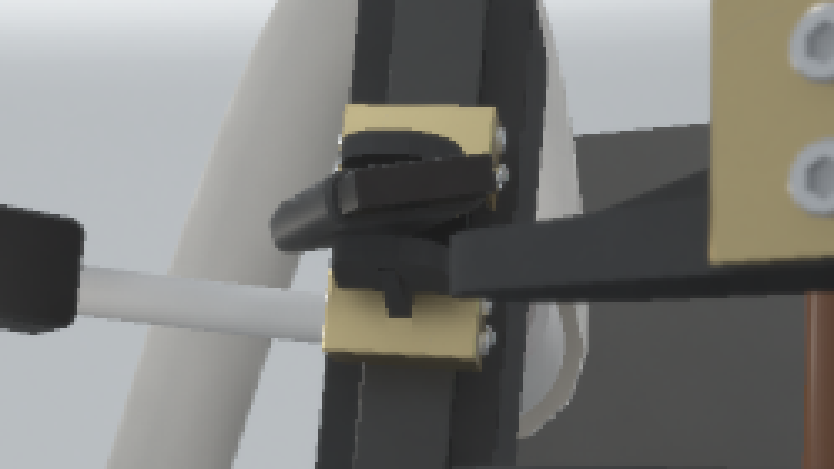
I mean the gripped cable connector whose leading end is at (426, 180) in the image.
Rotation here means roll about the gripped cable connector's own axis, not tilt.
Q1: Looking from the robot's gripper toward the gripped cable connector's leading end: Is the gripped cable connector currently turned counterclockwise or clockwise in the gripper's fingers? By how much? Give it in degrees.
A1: clockwise, 16°

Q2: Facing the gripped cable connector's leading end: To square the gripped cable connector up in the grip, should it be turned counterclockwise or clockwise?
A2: clockwise

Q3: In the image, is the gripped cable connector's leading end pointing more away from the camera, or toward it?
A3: toward

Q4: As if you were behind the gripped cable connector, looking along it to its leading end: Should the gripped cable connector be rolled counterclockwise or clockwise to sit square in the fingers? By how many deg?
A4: counterclockwise, 16°
